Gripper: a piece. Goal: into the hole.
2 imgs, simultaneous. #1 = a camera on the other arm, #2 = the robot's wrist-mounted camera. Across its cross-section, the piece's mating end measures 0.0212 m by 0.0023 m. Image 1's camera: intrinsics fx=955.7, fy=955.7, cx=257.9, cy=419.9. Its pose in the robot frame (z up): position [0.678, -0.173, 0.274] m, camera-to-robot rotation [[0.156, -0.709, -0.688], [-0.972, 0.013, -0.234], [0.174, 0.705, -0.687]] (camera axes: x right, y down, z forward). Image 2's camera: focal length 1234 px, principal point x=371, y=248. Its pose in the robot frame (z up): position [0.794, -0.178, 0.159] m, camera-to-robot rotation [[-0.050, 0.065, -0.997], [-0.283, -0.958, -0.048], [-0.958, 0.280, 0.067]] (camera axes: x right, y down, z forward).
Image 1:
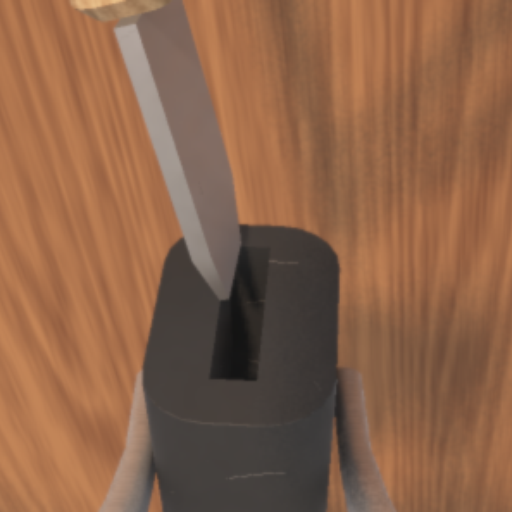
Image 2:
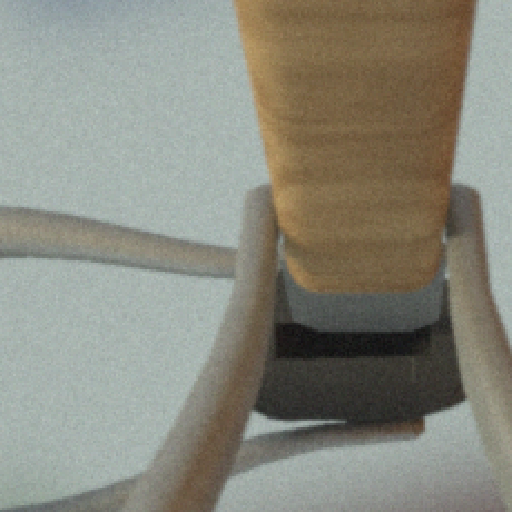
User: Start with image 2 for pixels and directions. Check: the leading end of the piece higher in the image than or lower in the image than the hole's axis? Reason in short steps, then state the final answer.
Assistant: Tip at x=366, y=328, hole at x=351, y=339
Gap along the axis ≈ 3.9 mm
Pushed straight in, it lands at x=370, y=328
Its miss has a component of 10.3 px toward the top of the picture
Scale that way ≈ 6.43 px/mm
Offset = 10.3 / 6.43 = 1.6 mm
Answer: higher

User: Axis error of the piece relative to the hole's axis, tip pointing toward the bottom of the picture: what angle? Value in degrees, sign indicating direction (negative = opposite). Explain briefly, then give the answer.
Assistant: Tip at x=366, y=328
50 mm back along its center line: x=362, y=205
If it were straight, that would be at x=287, y=315
The difference has a component of 110.3 px toward the top of the picture
At about 8.77 px/mm, that's 110.3 / 8.77 = 12.6 mm
Its tail end leans asin(12.6 / 50) = 15° that way, so its tip points toward the bottom of the picture
Answer: +15

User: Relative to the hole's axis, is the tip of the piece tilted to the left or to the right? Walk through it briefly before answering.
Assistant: Tip at x=366, y=328
50 mm back along its center line: x=362, y=205
If it were straight, that would be at x=287, y=315
The difference has a component of 70.7 px to the right
At about 8.61 px/mm, that's 70.7 / 8.61 = 8.2 mm
Its tail end leans asin(8.2 / 50) = 9° that way, so its tip points to the left
Answer: left
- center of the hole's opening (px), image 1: x=241, y=309
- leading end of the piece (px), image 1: x=230, y=270
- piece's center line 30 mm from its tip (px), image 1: x=158, y=36
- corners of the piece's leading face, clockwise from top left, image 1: x=232, y=244, x=241, y=242, x=228, y=298, x=219, y=300
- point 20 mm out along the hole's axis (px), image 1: x=237, y=180
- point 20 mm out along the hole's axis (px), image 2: x=324, y=336
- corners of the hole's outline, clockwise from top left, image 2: x=274, y=322, x=430, y=317, x=431, y=355, x=275, y=360
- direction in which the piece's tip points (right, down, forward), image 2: [0.00, 0.34, 0.94]
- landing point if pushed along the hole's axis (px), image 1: x=231, y=292
